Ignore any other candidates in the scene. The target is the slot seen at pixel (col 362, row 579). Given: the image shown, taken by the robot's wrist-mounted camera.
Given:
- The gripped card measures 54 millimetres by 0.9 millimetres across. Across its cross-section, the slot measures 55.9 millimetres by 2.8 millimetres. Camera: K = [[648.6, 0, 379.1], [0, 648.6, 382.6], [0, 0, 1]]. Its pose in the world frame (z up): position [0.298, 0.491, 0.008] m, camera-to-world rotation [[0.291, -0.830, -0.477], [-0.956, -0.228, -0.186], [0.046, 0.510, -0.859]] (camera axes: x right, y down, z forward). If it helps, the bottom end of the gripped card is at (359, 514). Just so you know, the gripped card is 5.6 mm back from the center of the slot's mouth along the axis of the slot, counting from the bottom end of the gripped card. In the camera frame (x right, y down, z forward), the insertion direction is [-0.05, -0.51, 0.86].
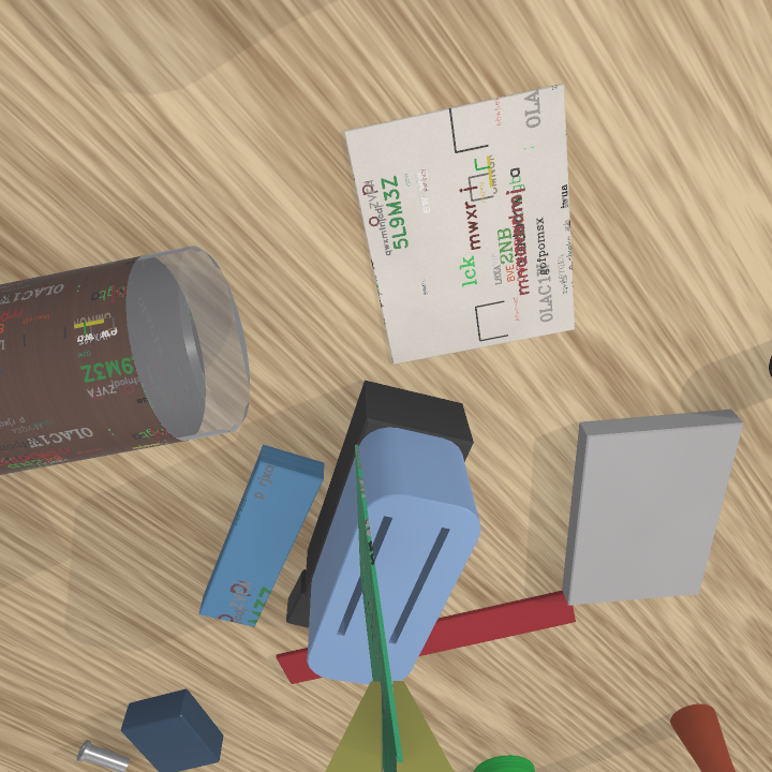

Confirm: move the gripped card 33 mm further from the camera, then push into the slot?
Not yet. Tilt the gripped card's back end 4° to the left and 5° nearer to the camera, pivoting on its tip. Roll it 18° clockwise, as seen from its back end. Then make that move, and guide it straight in.

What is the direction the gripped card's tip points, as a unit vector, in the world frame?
[0.05, 0.09, -0.99]

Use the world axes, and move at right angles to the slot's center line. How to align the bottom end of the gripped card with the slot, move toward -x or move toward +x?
-x

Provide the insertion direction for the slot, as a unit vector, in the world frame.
[0.00, 0.00, -1.00]

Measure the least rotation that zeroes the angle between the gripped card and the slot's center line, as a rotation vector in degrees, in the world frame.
[-5, 3, 0]
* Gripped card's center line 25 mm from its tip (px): (368, 585)
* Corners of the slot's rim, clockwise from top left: (384, 515), (392, 517), (344, 635), (336, 634)
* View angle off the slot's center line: 48°
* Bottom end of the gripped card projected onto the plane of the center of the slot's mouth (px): (358, 501)
